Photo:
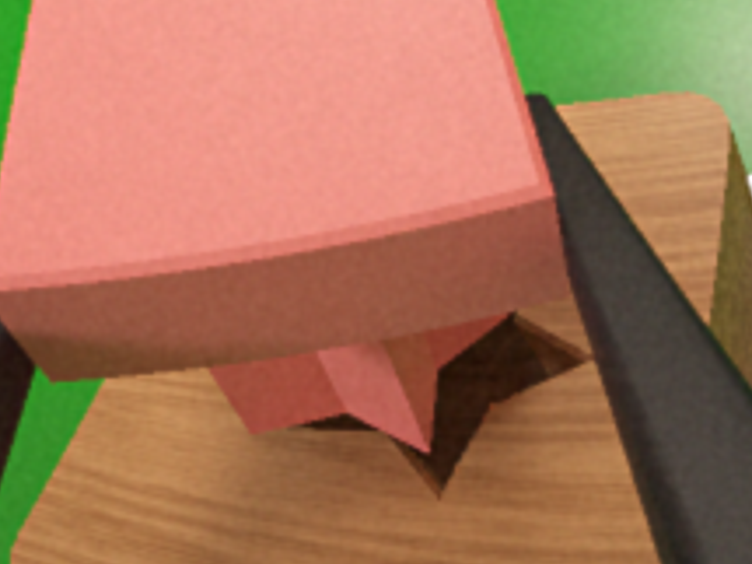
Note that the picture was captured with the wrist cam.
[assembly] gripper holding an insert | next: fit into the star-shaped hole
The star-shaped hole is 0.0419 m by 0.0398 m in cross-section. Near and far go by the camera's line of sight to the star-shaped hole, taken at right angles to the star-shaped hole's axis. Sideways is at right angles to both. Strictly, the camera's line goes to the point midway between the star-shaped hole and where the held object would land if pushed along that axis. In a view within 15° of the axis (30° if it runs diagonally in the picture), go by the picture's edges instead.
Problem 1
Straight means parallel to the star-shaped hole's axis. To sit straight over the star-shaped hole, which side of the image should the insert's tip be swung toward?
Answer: Right
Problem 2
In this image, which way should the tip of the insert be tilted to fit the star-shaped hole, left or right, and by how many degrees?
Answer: Right, 8 degrees
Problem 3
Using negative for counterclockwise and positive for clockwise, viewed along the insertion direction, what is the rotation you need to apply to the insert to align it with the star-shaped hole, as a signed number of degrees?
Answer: +24°
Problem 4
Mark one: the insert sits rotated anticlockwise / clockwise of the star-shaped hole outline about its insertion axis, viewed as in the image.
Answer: anticlockwise
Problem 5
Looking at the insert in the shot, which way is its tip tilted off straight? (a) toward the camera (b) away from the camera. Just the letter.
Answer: b
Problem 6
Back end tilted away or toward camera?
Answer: toward
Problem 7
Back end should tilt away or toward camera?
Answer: away
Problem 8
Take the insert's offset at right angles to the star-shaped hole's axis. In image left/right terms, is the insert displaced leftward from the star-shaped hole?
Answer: Yes
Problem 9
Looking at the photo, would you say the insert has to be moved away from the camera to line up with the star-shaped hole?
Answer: No
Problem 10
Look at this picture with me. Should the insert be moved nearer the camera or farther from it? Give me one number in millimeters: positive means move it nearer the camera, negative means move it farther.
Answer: +5.1 mm
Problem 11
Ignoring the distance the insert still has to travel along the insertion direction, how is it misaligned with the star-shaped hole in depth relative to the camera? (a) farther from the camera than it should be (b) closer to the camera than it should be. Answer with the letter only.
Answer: a
